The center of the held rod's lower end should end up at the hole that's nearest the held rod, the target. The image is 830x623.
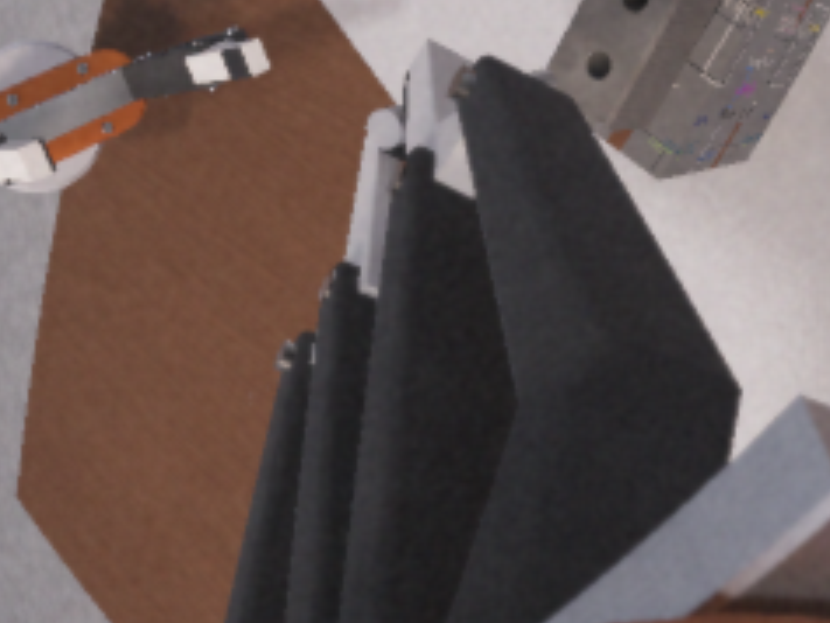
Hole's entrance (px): [598, 65]
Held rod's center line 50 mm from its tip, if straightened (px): [409, 77]
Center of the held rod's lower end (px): [543, 81]
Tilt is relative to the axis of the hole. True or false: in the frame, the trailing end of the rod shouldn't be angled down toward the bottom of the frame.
True
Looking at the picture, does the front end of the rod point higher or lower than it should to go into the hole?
higher
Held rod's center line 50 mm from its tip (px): [450, 109]
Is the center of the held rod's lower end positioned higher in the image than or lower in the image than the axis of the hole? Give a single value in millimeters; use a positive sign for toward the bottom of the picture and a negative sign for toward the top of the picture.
+4.8
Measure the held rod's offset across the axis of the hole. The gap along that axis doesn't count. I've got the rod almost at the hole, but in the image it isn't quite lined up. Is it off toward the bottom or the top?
bottom
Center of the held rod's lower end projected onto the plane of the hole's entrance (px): [595, 83]
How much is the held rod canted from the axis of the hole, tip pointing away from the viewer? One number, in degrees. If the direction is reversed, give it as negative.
+11
